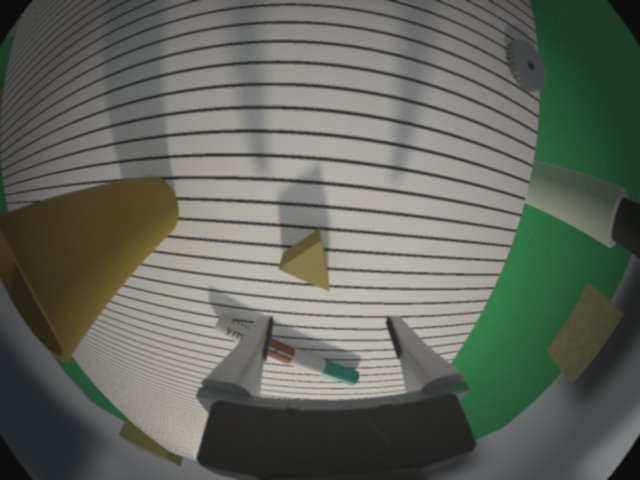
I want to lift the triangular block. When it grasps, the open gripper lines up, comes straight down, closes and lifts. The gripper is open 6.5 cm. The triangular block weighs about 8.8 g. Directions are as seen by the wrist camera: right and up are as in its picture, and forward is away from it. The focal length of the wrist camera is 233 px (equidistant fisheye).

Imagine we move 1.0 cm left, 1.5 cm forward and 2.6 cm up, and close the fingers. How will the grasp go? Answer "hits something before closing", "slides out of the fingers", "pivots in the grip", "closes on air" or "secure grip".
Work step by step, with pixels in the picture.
Open fingertips: (262, 271) and (366, 272)
Their height above the table: 1.5 cm
Way in: clear.
The fingers overlap it by 0.6 cm from their tips.
Width at the pads: 1.9 cm
Once gripped, the pads press on it about 25° from head-on.
Weight: about 8.8 g
Center of mass: (309, 260), 0.6 cm horizontally from the middle of where it's gripped
The pads can hold that.
Answer: secure grip

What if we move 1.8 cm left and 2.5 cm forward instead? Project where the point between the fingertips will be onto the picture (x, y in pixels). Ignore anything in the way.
(302, 307)

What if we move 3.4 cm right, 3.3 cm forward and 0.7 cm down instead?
(374, 313)

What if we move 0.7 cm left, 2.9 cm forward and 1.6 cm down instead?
(319, 328)
